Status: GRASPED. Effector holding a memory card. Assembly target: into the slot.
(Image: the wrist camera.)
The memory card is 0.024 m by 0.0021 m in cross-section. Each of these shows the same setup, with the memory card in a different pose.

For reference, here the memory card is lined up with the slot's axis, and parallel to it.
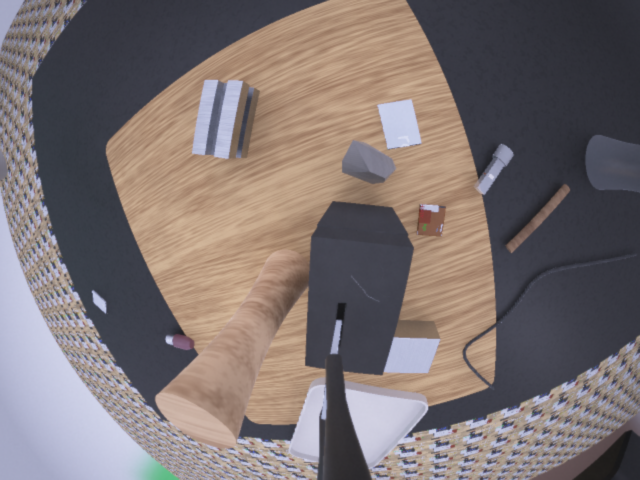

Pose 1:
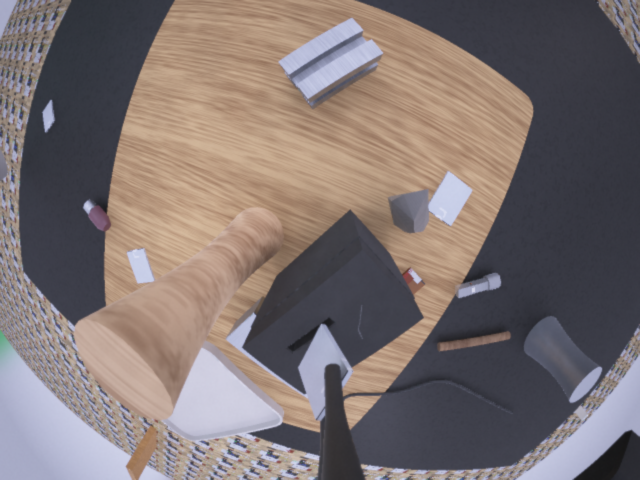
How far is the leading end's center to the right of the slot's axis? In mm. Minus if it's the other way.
1.2
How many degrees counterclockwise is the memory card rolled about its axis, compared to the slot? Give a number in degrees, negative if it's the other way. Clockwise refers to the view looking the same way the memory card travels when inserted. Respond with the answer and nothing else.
20
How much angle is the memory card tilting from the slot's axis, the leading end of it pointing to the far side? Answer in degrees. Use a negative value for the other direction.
8
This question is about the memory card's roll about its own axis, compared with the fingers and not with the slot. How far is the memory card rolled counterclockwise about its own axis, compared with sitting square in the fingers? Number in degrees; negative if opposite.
-24
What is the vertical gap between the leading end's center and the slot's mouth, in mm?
3.2 mm

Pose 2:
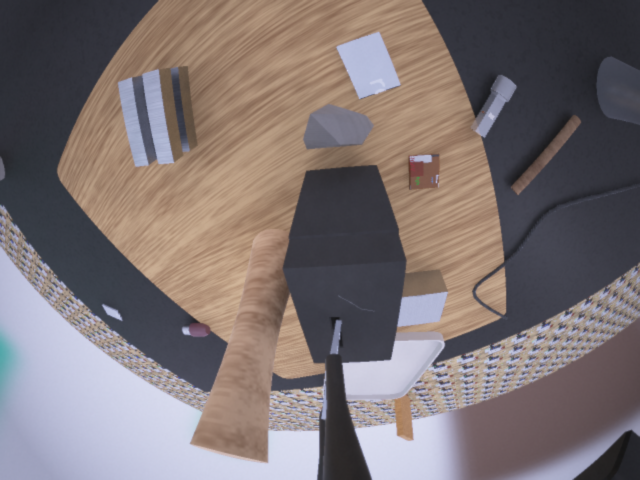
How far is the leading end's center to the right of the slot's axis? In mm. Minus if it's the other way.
-0.3
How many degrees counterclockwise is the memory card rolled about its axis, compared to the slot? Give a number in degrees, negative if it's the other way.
-9
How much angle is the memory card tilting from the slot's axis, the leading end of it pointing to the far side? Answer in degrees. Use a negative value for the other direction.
20
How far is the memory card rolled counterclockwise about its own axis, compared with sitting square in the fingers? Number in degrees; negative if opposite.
0
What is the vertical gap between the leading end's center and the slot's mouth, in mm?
5.7 mm

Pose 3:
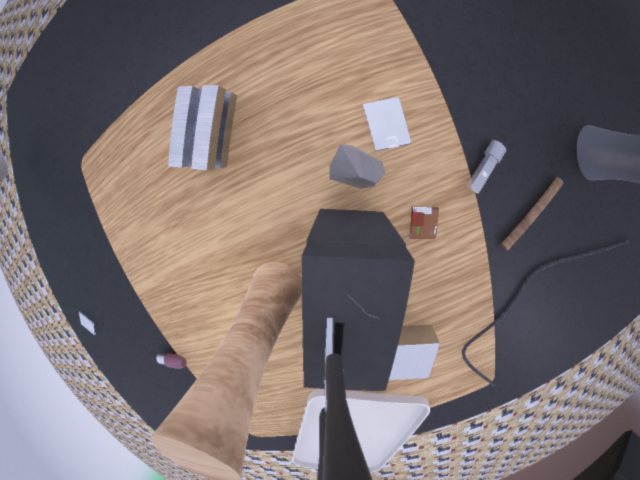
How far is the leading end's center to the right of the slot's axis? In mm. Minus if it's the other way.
-3.3
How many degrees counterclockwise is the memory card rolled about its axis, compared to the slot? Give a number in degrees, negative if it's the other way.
3
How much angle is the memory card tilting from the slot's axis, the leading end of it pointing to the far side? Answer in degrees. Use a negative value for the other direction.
-3
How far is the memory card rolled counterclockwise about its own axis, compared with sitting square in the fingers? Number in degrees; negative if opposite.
5
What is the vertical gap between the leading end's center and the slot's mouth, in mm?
0.7 mm

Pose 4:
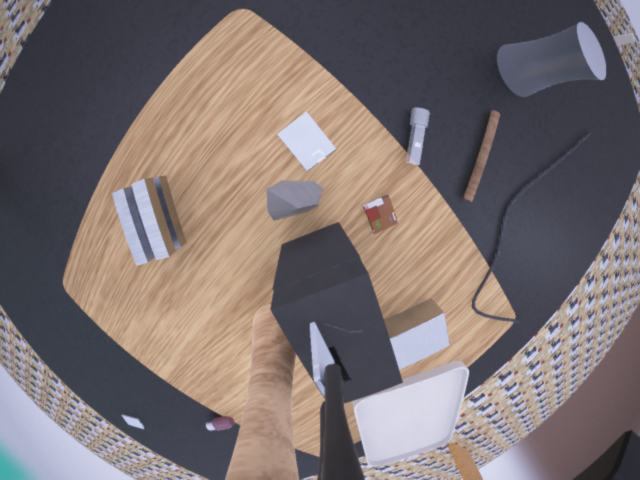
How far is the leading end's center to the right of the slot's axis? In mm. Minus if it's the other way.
-5.7
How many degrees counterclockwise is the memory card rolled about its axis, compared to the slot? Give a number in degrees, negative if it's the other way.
0
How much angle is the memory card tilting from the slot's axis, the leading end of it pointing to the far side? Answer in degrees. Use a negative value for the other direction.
0
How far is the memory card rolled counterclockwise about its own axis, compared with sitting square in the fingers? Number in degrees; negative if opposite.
24
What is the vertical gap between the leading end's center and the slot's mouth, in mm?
2.2 mm

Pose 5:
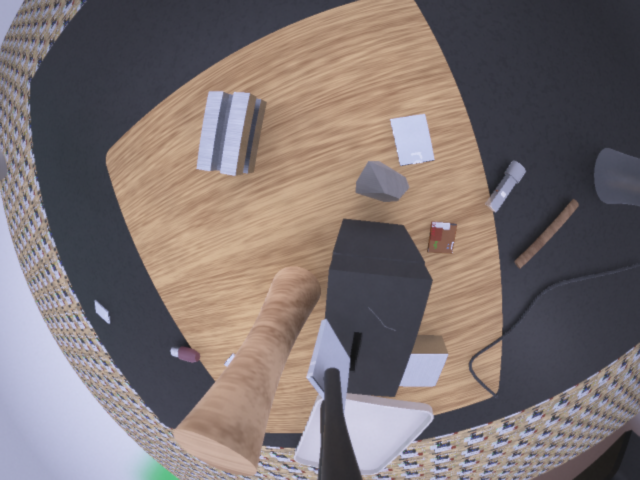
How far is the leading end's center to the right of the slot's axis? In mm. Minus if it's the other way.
-8.4
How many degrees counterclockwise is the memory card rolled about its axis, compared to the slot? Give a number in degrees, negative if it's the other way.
30
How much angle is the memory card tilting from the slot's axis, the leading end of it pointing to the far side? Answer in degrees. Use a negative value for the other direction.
0
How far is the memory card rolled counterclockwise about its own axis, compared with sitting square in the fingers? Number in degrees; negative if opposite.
30
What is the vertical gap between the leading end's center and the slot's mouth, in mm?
5.5 mm

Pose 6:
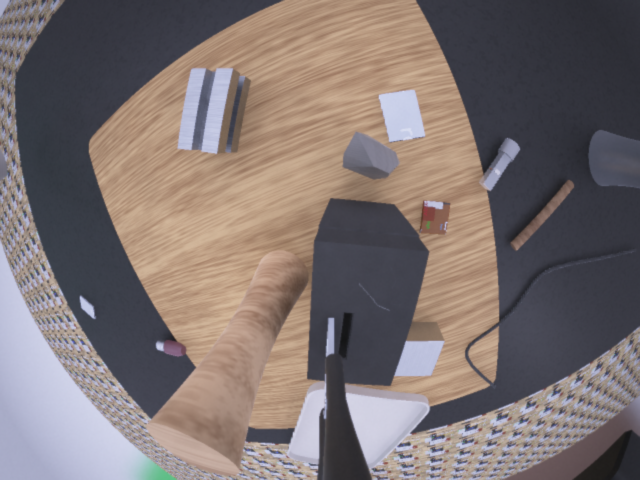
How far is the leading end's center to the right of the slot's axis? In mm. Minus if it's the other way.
-6.3
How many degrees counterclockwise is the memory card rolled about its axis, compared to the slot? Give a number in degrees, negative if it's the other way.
1
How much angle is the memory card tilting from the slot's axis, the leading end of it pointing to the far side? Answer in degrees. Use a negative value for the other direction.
-2
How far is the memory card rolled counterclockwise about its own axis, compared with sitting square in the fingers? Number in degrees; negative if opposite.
1
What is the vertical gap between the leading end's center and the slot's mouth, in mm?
0.5 mm

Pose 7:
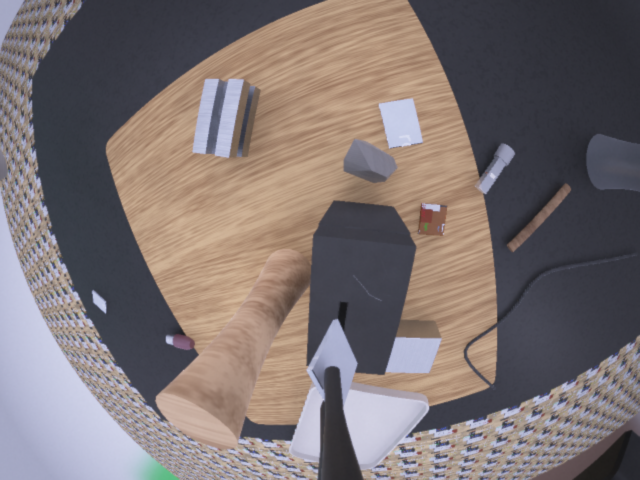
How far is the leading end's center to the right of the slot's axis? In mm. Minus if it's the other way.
3.2
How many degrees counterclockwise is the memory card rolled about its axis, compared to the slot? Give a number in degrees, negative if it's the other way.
28
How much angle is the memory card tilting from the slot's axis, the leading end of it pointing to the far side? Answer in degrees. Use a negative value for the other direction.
3
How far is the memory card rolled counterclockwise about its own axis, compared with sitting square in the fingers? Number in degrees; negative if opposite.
28
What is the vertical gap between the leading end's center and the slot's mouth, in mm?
11.7 mm
